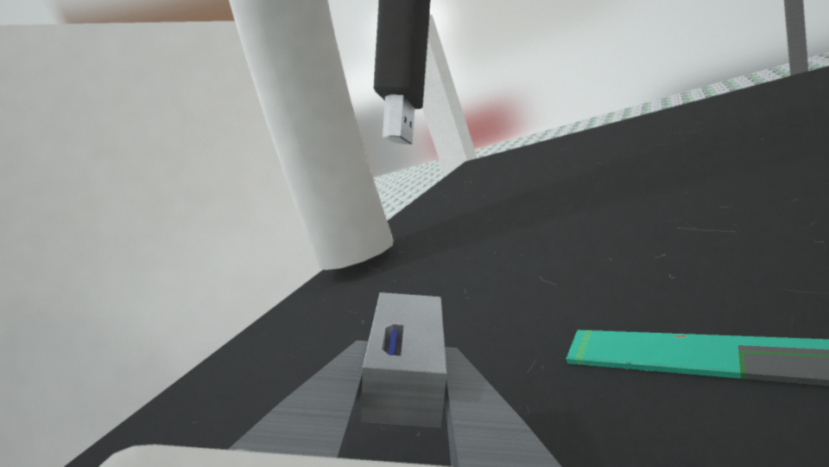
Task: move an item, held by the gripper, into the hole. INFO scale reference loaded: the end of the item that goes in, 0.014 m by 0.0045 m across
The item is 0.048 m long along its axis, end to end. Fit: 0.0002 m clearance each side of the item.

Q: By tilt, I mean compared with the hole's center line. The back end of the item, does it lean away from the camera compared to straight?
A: Yes
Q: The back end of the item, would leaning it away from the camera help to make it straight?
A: No
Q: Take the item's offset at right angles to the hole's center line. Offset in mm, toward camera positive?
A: -4 mm
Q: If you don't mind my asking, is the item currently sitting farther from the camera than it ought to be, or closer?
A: farther
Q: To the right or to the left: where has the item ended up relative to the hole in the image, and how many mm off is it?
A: To the left, 2 mm
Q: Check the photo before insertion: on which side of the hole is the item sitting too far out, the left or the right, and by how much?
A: The left, 2 mm
